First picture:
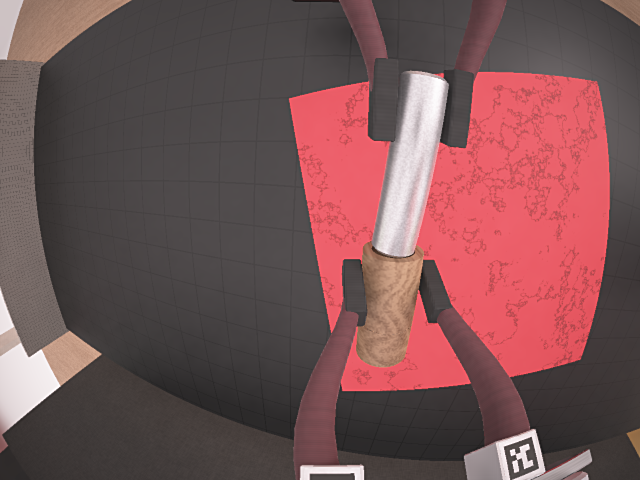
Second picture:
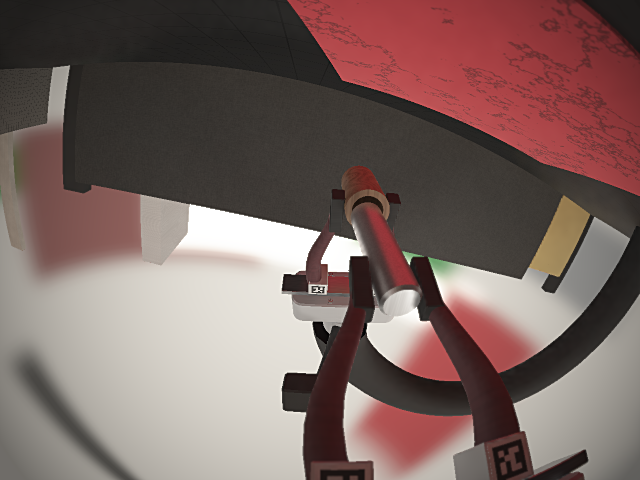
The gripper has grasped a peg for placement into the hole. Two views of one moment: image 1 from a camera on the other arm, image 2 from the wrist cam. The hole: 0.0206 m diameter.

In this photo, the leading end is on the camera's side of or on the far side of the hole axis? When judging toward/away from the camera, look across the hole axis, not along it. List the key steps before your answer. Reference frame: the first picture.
The first picture: leading end at (392, 248), hole at (393, 249)
The second picture: leading end at (365, 215), hole at (367, 210)
Let g be the gap along the axis, d the offset away from the first picture's camera, and s the offset to the right in the first picture
s ≈ -0.6 mm
In the first picture it looks 0.3 mm out along the axis: 0.93 g + 0.37 d = 0.3
In the second picture it looks 2.2 mm out along the axis: 0.41 g - 0.72 d + 0.55 s = 2.2
Solving: g = 1.4 mm, d = -2.7 mm
Final answer: Camera's side

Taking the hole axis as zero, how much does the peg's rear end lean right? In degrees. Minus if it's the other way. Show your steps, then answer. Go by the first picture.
Leading end at (392, 248)
50 mm back along its center line: (415, 138)
If it were straight, that would be at (398, 136)
The difference has a component of 16.1 px right
At about 2.43 px/mm, that's 16.1 / 2.43 = 6.6 mm
Its rear end leans asin(6.6 / 50) = 8° that way, so its leading end points left
Final answer: 8

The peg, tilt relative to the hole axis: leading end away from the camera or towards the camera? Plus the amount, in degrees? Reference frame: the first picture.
Away, 3°
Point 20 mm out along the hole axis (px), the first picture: (396, 207)
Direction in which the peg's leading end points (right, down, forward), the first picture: [-0.11, 0.89, 0.45]
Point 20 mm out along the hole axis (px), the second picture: (371, 224)
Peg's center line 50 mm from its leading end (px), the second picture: (386, 265)
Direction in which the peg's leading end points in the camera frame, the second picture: [-0.09, -0.59, 0.80]
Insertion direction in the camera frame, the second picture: [0.01, -0.51, 0.86]
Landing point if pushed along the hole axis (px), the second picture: (365, 214)
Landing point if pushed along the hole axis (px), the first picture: (392, 251)

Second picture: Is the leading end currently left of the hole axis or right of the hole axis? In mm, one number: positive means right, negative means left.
-2.1

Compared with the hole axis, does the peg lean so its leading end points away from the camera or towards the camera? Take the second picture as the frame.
Towards
